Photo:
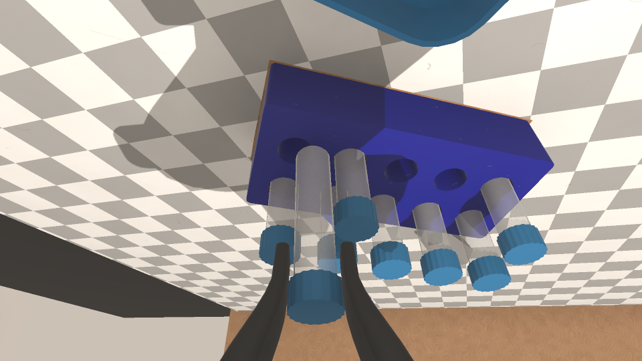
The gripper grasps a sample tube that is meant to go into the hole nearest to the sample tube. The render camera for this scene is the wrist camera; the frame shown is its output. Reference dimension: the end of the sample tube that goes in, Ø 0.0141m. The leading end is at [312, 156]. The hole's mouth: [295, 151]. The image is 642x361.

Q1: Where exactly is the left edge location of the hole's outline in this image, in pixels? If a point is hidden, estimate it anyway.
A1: [277, 150]

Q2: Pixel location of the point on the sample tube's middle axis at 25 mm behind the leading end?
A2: [313, 202]

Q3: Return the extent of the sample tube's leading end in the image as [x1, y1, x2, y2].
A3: [297, 145, 327, 167]

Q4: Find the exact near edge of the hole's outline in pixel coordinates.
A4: [295, 137]

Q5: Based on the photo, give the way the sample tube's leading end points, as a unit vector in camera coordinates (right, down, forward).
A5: [-0.03, -0.73, 0.69]

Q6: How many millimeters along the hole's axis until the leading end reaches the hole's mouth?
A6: 8.0 mm

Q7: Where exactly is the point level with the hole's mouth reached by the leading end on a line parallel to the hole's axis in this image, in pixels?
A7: [312, 144]

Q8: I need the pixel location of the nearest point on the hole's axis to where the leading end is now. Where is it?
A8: [294, 163]

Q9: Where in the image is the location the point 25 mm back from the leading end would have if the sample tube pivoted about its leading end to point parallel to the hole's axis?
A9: [312, 202]

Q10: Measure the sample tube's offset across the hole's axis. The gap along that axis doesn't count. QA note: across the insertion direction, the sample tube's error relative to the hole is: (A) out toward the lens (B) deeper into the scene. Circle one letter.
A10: A
